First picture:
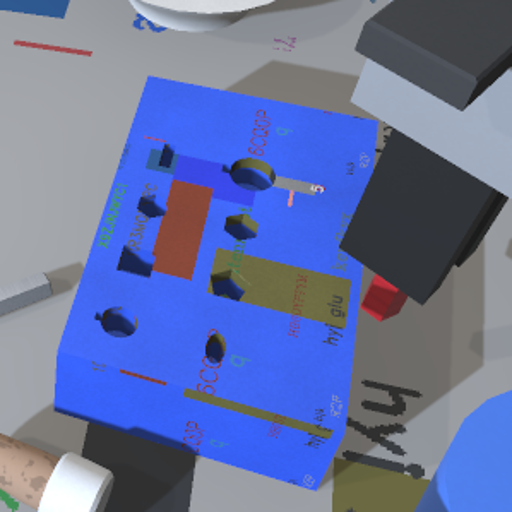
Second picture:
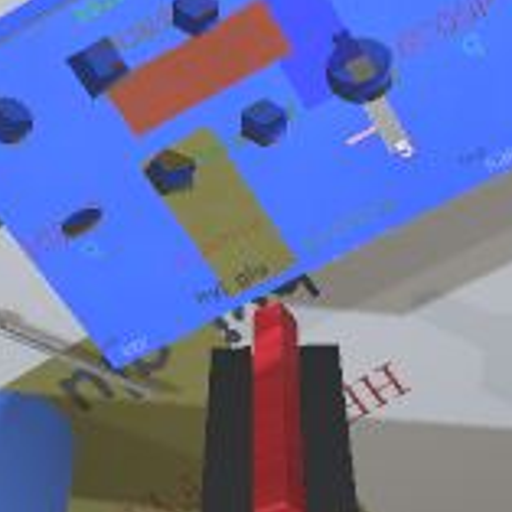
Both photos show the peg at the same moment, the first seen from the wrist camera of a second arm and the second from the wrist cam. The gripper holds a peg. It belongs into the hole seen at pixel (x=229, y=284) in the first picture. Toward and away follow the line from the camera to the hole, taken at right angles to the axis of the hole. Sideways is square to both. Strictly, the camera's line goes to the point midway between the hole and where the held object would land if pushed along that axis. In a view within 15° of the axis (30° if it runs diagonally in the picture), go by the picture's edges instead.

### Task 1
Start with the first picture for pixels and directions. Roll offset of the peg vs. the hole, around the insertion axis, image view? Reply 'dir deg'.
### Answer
cw 29
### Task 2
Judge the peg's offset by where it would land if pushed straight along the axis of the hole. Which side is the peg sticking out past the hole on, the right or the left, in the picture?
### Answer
right
